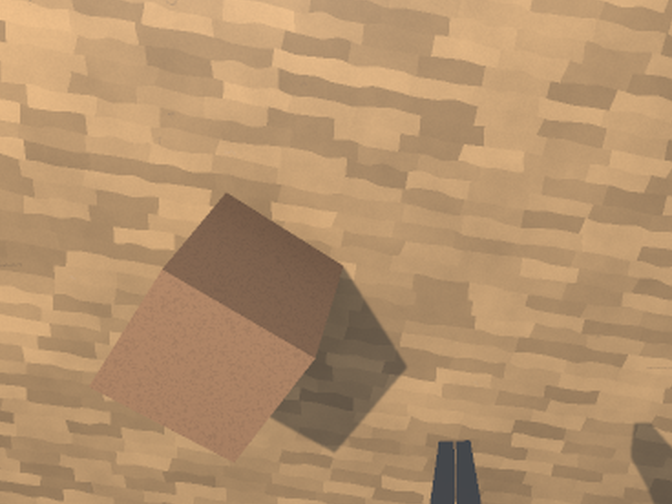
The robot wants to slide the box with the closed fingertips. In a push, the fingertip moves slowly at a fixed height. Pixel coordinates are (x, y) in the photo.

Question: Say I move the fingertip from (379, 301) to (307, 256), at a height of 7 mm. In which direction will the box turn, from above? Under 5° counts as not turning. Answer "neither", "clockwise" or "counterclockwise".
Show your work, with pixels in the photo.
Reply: In the photo, it goes mostly left.
The center of mass is at (229, 319). Projected to the push's height, it's at (249, 285).
The push's line passes above the center of mass.
Pushing left, above the center of mass, turns it counterclockwise.
Answer: counterclockwise
